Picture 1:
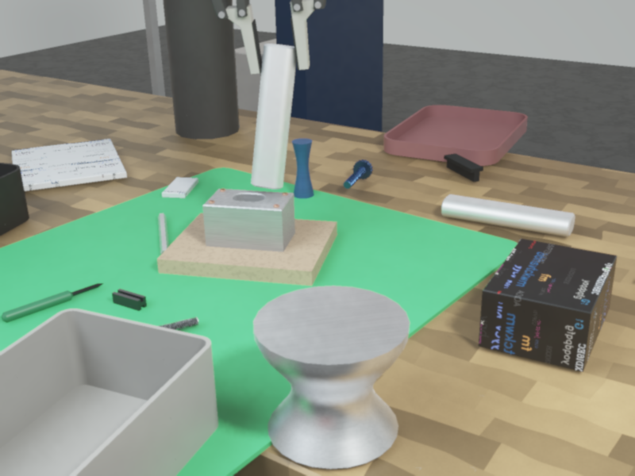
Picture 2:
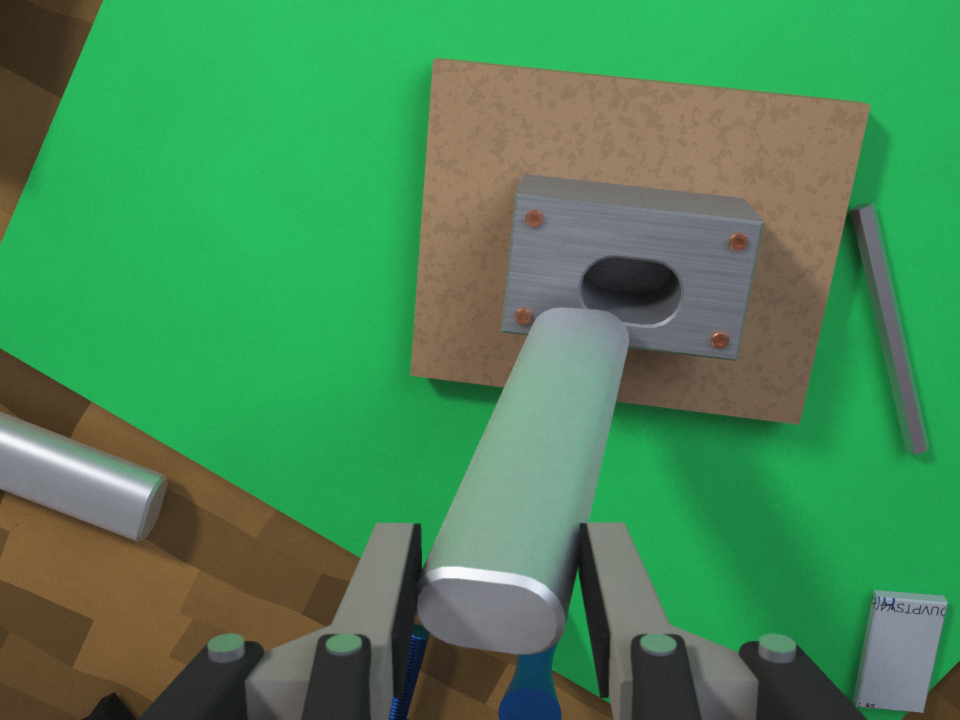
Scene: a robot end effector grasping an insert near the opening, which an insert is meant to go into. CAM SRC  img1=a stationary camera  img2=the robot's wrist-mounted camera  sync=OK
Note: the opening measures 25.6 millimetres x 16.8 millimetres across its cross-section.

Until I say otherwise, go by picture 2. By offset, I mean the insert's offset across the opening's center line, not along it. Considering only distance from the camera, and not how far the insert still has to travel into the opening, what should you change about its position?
Move it closer to the camera

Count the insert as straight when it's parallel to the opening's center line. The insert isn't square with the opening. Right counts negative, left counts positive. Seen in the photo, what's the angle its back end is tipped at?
8°

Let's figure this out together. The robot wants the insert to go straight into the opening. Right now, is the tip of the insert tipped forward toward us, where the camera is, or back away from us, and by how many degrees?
Forward toward us, 7 degrees.

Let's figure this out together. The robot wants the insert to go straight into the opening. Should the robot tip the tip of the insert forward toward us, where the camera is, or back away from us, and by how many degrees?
Back away from us, 7 degrees.

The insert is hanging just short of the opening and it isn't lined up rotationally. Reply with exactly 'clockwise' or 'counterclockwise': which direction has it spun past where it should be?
counterclockwise

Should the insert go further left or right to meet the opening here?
right

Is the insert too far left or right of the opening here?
left

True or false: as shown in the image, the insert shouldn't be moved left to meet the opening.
True
